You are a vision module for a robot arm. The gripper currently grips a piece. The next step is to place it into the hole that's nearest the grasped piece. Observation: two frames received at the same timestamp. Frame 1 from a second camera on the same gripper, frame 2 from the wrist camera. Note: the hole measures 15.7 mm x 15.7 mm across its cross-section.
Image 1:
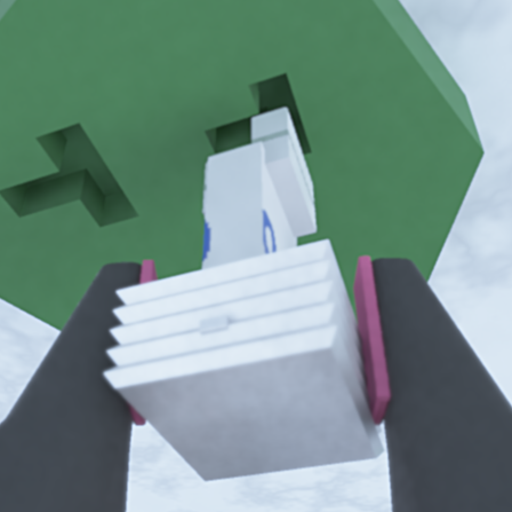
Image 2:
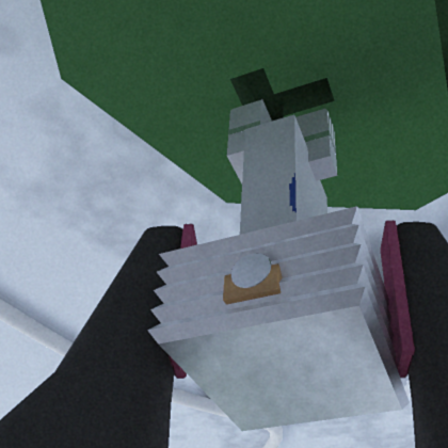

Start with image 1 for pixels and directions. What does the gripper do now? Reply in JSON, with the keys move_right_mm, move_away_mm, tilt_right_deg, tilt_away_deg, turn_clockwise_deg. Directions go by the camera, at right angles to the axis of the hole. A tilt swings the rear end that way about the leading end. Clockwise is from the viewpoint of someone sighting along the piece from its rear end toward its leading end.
{"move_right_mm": 0.0, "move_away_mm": 0.0, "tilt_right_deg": 0, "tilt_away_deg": 0, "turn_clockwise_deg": 0}

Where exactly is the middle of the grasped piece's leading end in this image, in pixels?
(254, 158)

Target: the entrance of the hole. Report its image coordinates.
(253, 129)

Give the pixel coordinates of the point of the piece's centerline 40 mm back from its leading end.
(256, 368)

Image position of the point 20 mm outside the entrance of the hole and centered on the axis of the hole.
(254, 213)

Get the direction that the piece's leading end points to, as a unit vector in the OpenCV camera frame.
[0.02, -0.82, 0.58]

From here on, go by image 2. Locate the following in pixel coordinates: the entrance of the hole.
(287, 102)

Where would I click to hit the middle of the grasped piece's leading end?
(287, 129)

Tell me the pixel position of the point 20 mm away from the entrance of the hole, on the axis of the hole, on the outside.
(288, 181)

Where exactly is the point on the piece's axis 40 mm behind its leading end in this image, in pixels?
(289, 325)

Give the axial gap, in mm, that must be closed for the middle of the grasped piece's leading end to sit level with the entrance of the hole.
7.4 mm

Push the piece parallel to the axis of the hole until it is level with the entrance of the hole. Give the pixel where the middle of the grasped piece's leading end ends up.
(287, 102)

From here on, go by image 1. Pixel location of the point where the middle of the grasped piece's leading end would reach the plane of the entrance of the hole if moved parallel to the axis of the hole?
(254, 129)

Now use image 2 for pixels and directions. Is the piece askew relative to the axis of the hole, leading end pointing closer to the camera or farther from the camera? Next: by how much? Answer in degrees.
0°

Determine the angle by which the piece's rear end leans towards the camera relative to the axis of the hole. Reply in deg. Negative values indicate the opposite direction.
0
